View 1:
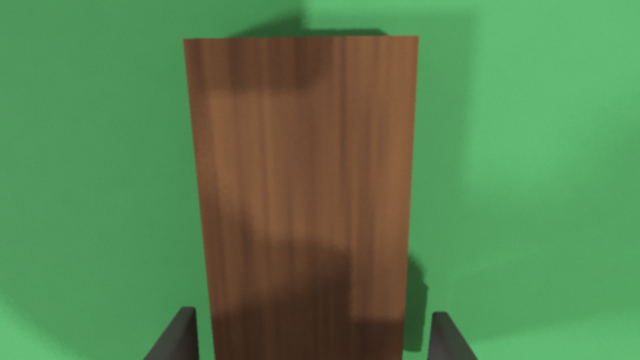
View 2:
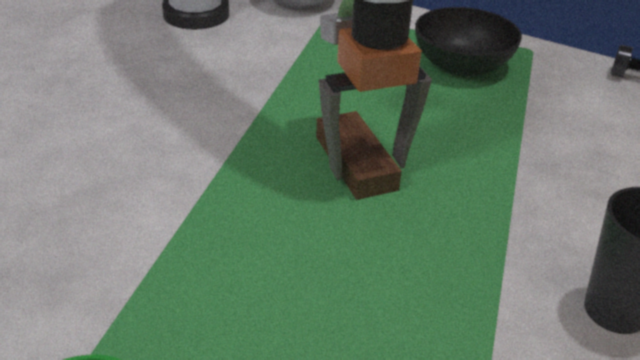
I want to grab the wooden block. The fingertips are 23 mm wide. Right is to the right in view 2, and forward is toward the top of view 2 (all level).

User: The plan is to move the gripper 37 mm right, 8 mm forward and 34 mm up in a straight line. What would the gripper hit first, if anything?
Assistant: The wooden block
